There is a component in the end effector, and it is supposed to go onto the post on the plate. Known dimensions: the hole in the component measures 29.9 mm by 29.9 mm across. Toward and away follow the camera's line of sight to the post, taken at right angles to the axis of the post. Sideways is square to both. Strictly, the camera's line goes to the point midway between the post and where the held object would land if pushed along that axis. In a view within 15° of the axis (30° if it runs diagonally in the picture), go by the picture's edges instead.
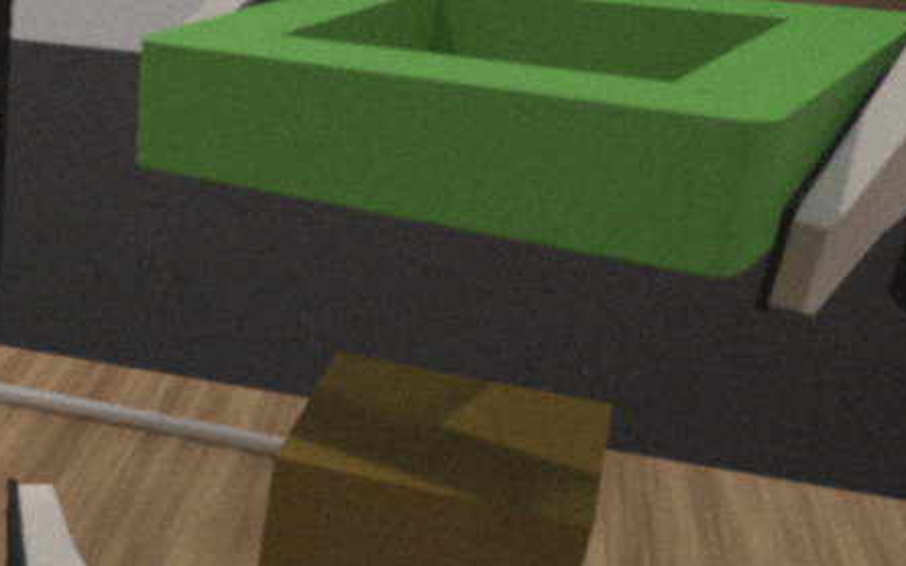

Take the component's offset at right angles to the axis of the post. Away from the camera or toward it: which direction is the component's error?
Away from the camera.
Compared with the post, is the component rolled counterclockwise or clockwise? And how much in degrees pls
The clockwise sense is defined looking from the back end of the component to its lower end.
clockwise, 15.6 deg
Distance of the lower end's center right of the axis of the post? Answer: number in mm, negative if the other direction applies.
0.2
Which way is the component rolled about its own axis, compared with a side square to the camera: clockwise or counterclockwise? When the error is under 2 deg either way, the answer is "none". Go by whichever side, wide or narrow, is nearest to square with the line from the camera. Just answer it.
clockwise
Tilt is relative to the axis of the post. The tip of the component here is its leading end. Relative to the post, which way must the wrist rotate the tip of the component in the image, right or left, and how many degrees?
Left, 2.8 degrees
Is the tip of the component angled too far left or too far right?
Too far right
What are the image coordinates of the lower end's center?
(515, 151)
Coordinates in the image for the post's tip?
(450, 429)
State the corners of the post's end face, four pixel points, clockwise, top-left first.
(337, 352), (612, 404), (593, 526), (274, 456)
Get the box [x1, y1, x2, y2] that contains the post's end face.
[274, 352, 612, 526]
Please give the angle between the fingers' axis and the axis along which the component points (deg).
74.2 deg
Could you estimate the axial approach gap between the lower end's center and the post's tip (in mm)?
22.7 mm
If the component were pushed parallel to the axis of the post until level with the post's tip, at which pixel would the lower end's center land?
(460, 398)
